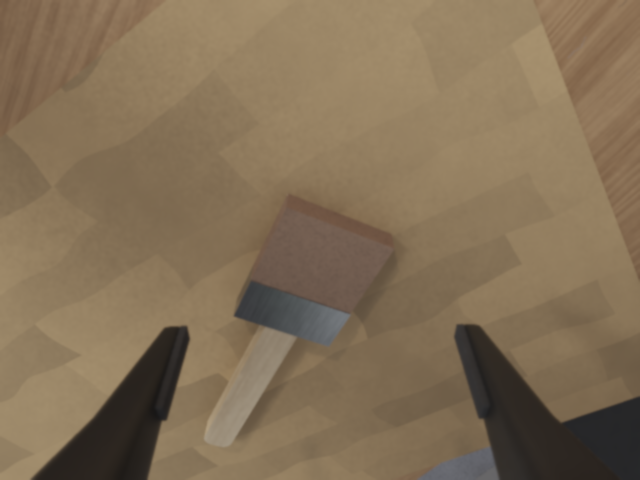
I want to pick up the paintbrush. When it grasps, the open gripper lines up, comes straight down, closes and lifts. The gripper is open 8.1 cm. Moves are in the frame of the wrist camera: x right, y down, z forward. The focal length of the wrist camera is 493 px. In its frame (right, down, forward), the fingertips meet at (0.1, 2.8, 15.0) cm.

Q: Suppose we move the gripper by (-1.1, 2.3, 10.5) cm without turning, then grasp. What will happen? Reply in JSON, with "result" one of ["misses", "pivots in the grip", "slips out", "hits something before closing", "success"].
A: {"result": "misses"}

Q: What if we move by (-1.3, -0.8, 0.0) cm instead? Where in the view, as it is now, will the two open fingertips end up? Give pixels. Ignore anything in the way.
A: (146, 304) and (411, 302)

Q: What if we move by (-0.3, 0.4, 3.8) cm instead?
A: (207, 323) and (419, 322)

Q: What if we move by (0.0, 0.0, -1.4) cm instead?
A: (175, 341) and (468, 338)

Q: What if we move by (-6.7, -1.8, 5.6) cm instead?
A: (65, 262) and (259, 261)
